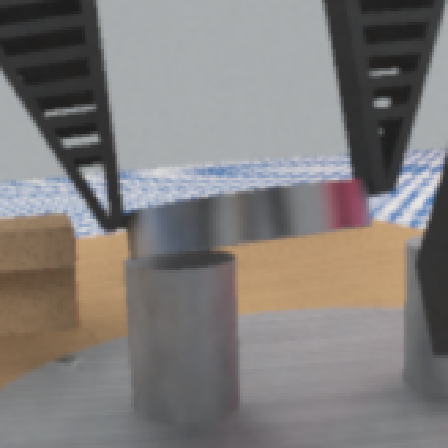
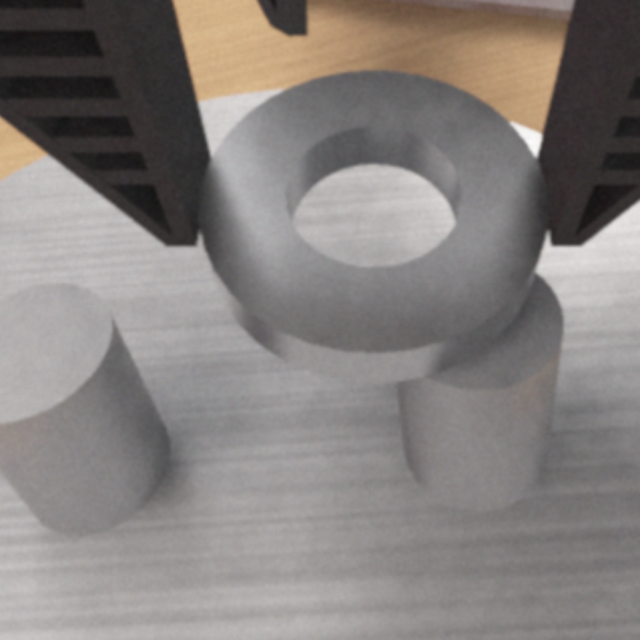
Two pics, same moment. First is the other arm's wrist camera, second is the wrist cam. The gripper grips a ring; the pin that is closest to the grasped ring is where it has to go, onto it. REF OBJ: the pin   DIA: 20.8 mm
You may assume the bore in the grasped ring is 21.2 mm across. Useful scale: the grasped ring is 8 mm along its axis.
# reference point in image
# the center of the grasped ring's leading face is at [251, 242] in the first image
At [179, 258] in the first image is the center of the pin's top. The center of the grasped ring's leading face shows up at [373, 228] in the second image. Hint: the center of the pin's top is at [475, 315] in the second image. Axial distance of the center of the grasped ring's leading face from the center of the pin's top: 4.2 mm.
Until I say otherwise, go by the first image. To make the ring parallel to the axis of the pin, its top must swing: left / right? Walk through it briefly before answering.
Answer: Bottom at [251, 242]
10 mm back along its center line: [243, 185]
If it were straight, that would be at [249, 185]
The difference has a component of 5.7 px left
At about 5.83 px/mm, that's 5.7 / 5.83 = 1.0 mm
Its top leans asin(1.0 / 10) = 6° that way, so its bottom points right
=> Right
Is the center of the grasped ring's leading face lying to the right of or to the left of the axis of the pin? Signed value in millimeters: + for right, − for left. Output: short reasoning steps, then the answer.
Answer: Bottom at [251, 242], pin at [179, 258]
Gap along the axis ≈ 4.2 mm
Pushed straight on, it lands at [252, 266]
Its miss has a component of 72.1 px right
Scale that way ≈ 5.58 px/mm
Offset = 72.1 / 5.58 = 12.9 mm
=> +12.9
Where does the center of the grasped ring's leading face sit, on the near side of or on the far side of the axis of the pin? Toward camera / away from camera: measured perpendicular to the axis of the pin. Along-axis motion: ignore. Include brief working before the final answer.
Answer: The first image: bottom at [251, 242], pin at [179, 258]
The second image: bottom at [373, 228], pin at [475, 315]
Let g be the gap along the axis, d the offset away from the first image's camera, and s the offset to the right in the first image
s ≈ 12.9 mm
In the first image it looks 2.1 mm out along the axis: 0.98 g + 0.19 d - 0.01 s = 2.1
In the second image it looks 10.6 mm out along the axis: 0.62 g - 0.78 d - 0.01 s = 10.6
Solving: g = 4.3 mm, d = -10.4 mm
=> Near side
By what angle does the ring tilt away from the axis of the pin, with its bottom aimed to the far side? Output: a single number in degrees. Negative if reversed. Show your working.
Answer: If it were straight, the ring would be seen about 80° from end-on
It's seen about 90° from end-on
Its top leans 90 - 80 = 10° to the far side, so its bottom points to the near side
=> -10
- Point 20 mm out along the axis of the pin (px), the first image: [174, 150]
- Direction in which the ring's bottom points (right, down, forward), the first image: [0.14, 0.99, 0.04]
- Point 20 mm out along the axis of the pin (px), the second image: [476, 193]
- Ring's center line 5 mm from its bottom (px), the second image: [373, 205]
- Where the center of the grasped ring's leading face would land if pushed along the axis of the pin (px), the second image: [376, 251]
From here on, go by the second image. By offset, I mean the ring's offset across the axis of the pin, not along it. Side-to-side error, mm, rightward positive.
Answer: -11.9 mm
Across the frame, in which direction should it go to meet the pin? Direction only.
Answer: right
